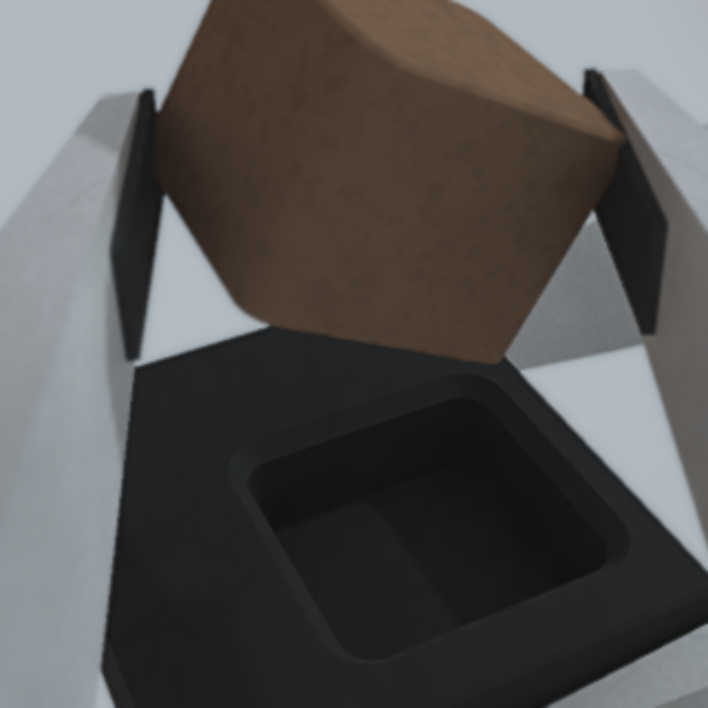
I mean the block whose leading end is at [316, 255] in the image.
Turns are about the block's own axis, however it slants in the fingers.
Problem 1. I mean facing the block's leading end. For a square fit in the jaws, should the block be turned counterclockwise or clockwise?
Counterclockwise
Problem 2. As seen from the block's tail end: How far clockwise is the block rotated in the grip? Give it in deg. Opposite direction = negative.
-26
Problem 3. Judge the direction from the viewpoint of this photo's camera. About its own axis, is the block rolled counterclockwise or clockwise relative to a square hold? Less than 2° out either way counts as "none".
Counterclockwise
